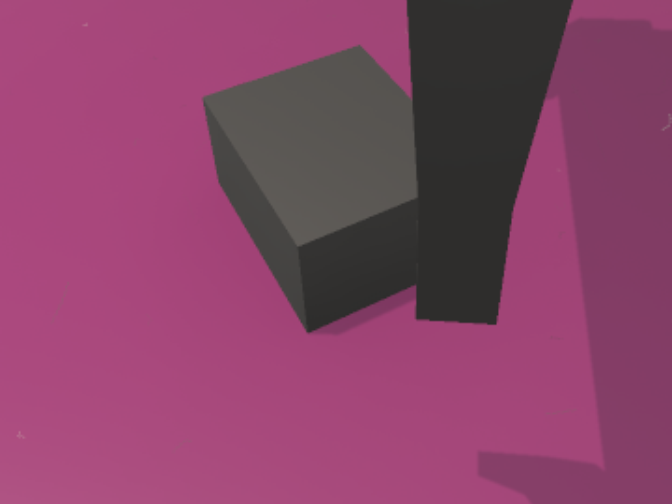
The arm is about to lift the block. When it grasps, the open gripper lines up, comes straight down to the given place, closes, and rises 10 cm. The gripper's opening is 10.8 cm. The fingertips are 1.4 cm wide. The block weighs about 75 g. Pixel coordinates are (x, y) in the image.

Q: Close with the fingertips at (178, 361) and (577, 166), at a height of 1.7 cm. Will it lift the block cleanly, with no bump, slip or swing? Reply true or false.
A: true
